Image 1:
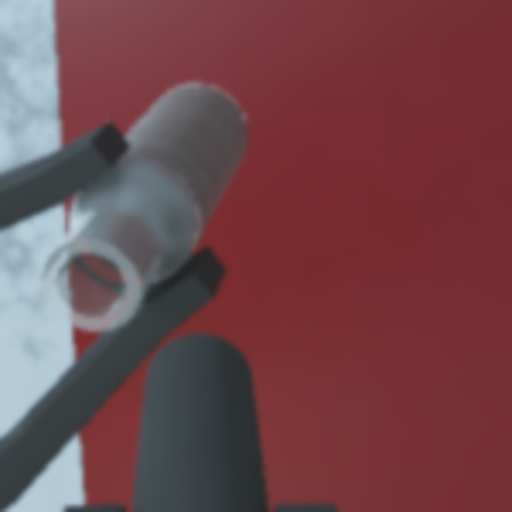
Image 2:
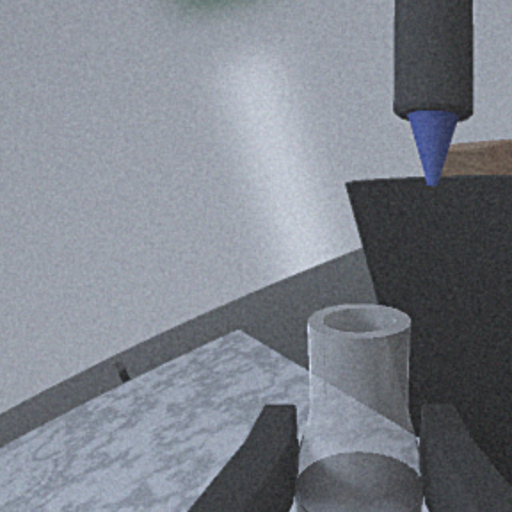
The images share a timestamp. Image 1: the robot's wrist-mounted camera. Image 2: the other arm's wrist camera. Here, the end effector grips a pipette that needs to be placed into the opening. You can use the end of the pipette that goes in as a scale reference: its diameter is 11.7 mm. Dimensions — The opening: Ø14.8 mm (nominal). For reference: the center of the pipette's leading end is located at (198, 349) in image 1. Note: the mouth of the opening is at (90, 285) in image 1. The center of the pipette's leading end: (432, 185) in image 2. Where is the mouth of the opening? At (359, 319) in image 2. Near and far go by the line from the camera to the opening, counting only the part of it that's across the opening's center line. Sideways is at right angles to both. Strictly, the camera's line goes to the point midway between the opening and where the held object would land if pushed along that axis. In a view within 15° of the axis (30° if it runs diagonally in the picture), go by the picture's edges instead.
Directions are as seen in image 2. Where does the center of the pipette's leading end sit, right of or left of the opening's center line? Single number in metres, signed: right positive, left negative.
+0.015

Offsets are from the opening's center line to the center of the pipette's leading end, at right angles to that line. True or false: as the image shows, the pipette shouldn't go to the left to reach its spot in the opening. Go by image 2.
False

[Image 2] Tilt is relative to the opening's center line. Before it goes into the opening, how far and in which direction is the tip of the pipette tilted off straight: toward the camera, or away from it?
13° toward the camera

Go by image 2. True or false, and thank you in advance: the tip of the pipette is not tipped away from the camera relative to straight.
True

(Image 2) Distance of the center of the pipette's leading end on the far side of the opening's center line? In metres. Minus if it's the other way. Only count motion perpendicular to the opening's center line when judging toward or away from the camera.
+0.023

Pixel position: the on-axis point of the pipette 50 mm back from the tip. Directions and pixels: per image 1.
(199, 467)

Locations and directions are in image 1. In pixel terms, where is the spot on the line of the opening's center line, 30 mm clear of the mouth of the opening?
(47, 349)

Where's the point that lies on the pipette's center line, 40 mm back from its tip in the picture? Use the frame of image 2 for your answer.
(433, 23)

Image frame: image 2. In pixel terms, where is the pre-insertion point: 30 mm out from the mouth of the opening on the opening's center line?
(359, 171)

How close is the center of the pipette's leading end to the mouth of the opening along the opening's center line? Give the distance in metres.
0.025 m

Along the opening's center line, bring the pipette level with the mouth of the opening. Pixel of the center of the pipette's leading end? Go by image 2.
(428, 289)

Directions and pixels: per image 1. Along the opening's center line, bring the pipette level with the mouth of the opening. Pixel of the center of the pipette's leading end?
(222, 294)

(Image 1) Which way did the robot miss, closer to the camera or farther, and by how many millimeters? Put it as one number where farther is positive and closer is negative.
-13 mm

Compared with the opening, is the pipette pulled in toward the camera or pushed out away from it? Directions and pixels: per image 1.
Pulled in
